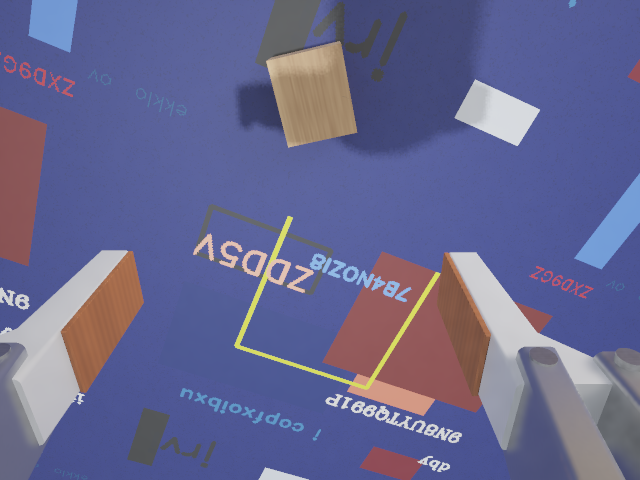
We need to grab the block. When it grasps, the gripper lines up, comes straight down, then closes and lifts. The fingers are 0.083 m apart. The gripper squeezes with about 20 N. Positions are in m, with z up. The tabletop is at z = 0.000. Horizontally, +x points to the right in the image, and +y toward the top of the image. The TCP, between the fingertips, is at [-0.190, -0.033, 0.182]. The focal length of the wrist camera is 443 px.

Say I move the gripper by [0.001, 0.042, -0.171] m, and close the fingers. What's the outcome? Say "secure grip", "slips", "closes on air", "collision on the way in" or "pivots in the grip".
secure grip

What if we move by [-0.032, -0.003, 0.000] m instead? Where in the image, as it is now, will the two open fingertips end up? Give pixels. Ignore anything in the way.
[28, 284] and [324, 286]

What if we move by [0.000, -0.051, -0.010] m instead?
[177, 386] and [415, 388]

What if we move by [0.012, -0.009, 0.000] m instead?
[185, 303] and [477, 305]

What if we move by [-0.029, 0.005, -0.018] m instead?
[64, 231] and [333, 232]

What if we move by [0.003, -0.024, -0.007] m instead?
[171, 331] and [436, 333]

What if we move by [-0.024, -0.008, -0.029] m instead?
[105, 253] and [346, 254]
